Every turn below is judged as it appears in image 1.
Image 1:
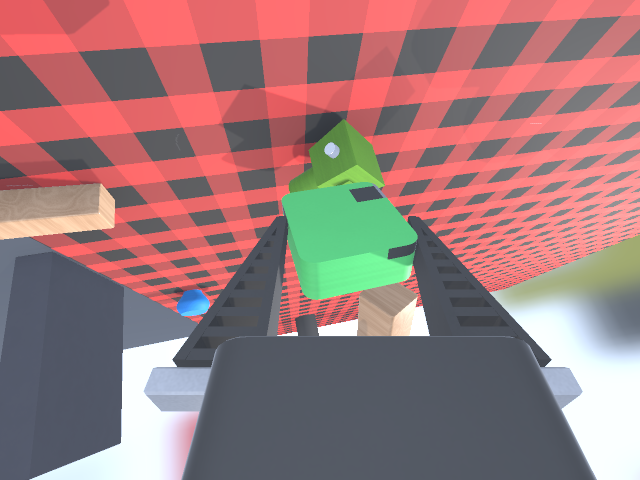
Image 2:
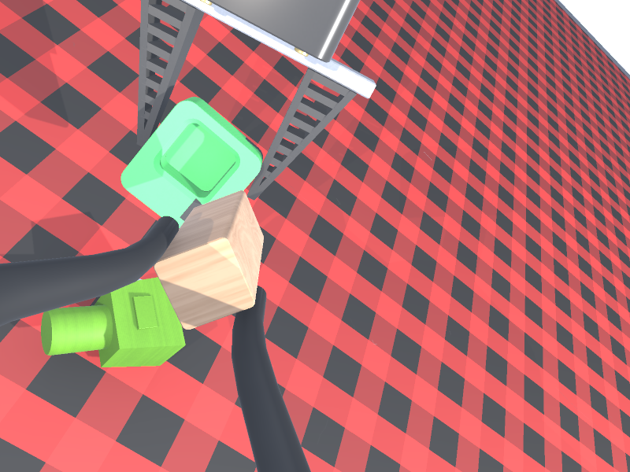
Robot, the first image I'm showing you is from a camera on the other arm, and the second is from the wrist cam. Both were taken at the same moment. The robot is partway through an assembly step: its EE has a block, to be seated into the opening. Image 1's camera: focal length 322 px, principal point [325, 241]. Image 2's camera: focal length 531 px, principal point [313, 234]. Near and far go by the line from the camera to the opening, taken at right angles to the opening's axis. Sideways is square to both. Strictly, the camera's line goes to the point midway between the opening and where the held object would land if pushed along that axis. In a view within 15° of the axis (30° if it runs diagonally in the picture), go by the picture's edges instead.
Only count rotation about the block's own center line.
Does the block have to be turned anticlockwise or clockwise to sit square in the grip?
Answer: Clockwise
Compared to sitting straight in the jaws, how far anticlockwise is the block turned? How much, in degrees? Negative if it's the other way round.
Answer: 28.0
